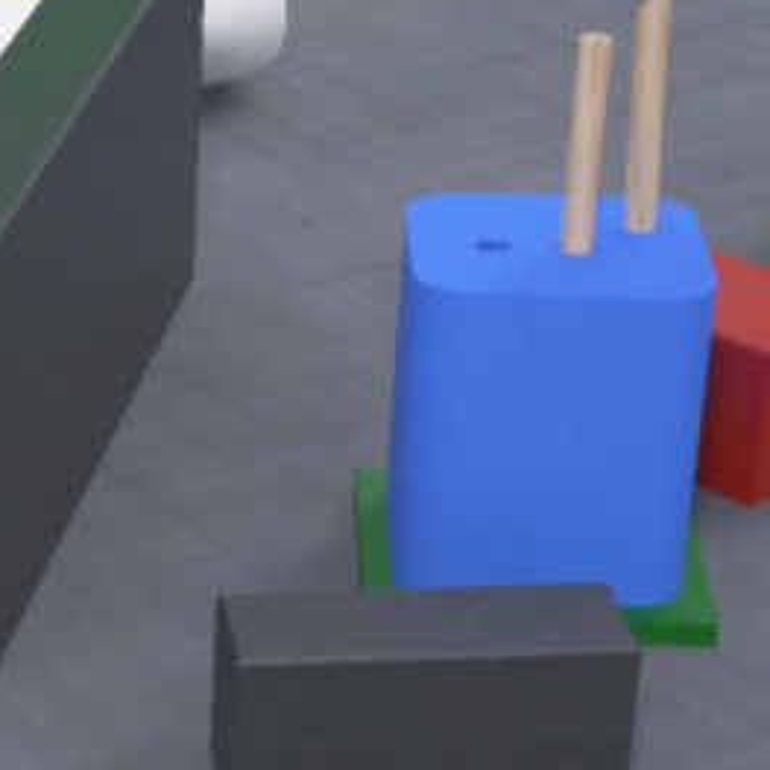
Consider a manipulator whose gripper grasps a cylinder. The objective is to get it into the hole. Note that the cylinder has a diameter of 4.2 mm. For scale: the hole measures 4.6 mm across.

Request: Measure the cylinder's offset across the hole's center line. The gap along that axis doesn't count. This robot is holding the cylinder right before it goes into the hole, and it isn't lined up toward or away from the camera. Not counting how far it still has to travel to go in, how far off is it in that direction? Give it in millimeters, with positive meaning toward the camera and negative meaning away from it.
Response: -9 mm

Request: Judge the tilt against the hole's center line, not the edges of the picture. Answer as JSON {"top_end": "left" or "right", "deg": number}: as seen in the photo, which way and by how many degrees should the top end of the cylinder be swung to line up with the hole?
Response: {"top_end": "right", "deg": 2}

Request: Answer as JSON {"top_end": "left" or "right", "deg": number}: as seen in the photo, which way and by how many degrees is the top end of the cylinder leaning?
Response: {"top_end": "left", "deg": 2}
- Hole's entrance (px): (493, 244)
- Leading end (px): (639, 226)
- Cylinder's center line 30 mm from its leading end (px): (653, 15)
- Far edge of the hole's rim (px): (494, 237)
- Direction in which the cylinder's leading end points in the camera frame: [0.07, 0.87, 0.50]
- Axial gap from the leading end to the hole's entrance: 0 mm
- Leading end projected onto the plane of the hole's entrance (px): (639, 227)
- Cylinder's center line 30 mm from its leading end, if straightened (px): (662, 12)
